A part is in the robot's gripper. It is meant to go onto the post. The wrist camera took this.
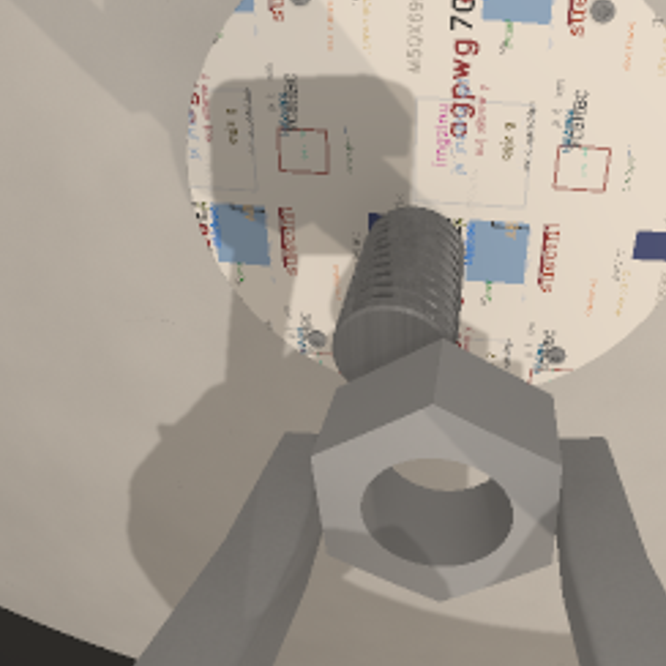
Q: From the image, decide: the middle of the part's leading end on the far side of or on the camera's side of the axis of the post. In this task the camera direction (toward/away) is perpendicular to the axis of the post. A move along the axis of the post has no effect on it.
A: far side
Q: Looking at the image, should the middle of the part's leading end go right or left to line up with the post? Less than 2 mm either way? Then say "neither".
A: left
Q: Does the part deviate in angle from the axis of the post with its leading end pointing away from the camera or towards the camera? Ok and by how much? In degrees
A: 9° away
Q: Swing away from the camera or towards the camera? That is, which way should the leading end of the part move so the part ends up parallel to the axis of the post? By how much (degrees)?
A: 9° towards
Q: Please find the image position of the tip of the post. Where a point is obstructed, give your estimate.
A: (392, 358)
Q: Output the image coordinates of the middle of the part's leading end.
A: (444, 441)
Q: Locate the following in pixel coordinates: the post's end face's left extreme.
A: (334, 348)
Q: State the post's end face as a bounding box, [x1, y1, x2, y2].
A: [334, 310, 450, 401]
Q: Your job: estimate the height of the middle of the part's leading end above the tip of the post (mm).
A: 8.8
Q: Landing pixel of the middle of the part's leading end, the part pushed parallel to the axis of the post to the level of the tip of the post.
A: (447, 409)
